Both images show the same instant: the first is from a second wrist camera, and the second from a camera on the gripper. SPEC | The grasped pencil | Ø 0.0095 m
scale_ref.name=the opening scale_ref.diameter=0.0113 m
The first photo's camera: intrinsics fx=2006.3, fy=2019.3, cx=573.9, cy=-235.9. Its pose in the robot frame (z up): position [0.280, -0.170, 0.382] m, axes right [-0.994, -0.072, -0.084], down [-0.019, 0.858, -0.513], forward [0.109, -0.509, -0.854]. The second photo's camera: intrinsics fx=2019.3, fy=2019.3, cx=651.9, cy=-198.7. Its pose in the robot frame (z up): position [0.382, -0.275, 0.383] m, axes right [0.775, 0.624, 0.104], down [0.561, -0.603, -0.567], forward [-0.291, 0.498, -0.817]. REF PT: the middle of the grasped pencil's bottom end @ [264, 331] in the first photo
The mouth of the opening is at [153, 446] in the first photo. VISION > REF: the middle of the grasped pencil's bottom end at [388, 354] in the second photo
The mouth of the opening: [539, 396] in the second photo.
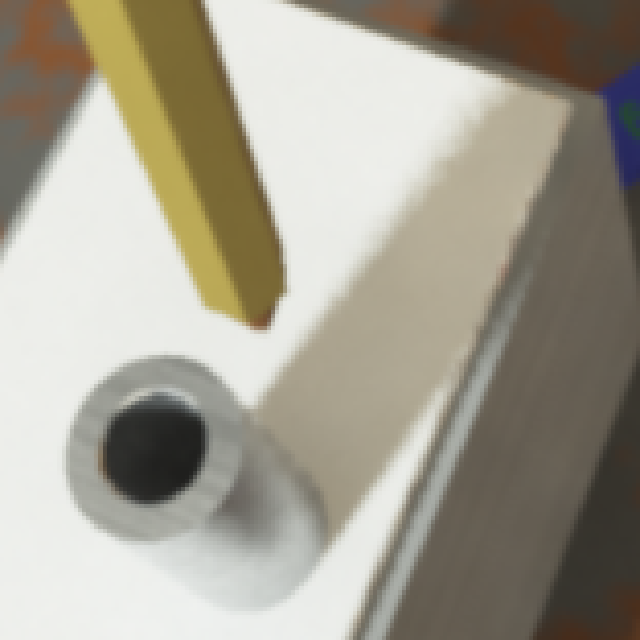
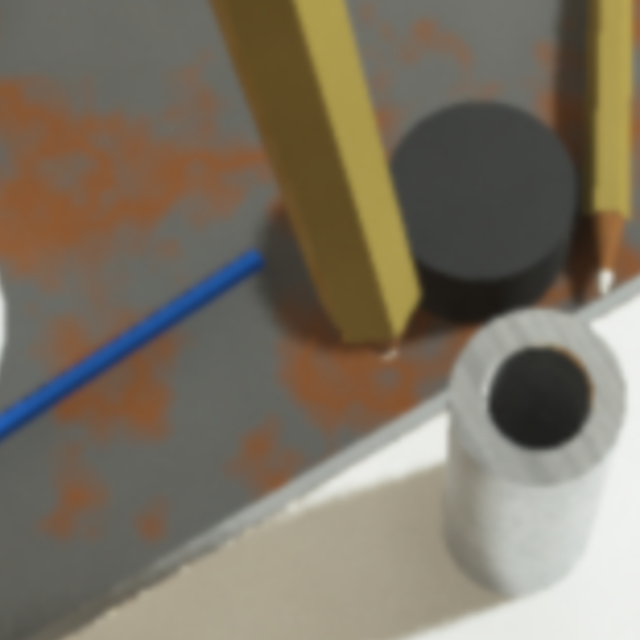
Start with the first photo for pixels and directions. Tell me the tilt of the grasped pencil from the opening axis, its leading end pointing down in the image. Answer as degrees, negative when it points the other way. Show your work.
Leading end at [264, 331]
50 mm back along its center line: [187, 125]
If it were straight, that would be at [132, 162]
The difference has a component of 36.5 px up in the image
At about 11.8 px/mm, that's 36.5 / 11.8 = 3.1 mm
Its tail end leans asin(3.1 / 50) = 4° that way, so its leading end points down in the image
=> +4
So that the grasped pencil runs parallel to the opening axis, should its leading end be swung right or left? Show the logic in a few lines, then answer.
Leading end at [264, 331]
50 mm back along its center line: [187, 125]
If it were straight, that would be at [132, 162]
The difference has a component of 50.0 px right
At about 11.99 px/mm, that's 50.0 / 11.99 = 4.2 mm
Its tail end leans asin(4.2 / 50) = 5° that way, so its leading end points left
=> Right
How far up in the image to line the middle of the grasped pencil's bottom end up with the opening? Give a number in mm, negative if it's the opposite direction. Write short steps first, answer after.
Leading end at [264, 331], opening at [153, 446]
Gap along the axis ≈ 10.4 mm
Pushed straight in, it lands at [285, 358]
Its miss has a component of 86.2 px up in the image
Scale that way ≈ 9.69 px/mm
Offset = 86.2 / 9.69 = 8.9 mm
=> -8.9
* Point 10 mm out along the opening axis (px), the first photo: [127, 424]
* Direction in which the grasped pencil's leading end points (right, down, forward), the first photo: [0.00, 0.57, 0.82]
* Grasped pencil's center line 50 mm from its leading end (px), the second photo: [322, 146]
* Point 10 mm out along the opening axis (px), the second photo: [544, 364]
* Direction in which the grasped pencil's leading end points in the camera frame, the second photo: [0.00, 0.57, 0.82]
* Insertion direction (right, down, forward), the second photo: [-0.10, 0.57, 0.82]
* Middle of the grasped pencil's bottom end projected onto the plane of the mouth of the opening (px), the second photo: [388, 387]
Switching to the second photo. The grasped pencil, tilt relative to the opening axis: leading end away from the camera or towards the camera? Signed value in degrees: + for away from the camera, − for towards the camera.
0
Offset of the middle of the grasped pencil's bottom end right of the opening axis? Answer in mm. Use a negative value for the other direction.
-16.1
